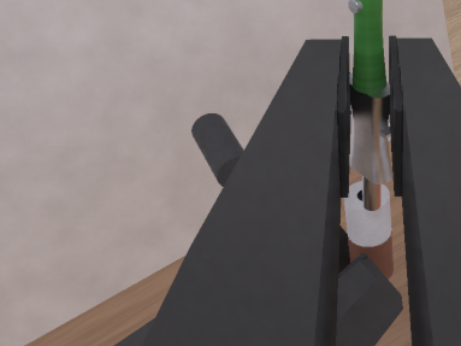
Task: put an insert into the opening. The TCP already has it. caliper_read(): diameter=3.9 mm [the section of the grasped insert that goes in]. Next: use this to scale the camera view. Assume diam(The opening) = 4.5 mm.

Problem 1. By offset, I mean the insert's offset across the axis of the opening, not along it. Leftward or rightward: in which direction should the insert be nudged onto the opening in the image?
Leftward

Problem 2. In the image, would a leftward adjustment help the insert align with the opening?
Yes

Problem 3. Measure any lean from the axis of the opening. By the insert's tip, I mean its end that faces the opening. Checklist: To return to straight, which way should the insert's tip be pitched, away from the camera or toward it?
The tip should be pitched 2° toward the camera.

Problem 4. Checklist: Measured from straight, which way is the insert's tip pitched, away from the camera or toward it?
The tip is pitched 2° away from the camera.

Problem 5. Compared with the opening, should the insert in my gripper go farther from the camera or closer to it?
It should go farther from the camera.

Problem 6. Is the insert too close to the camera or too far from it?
Too close

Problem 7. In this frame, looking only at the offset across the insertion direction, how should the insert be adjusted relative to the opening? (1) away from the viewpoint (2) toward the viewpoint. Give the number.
1

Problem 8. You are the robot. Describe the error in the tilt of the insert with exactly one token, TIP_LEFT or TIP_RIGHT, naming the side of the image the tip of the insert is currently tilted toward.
TIP_LEFT
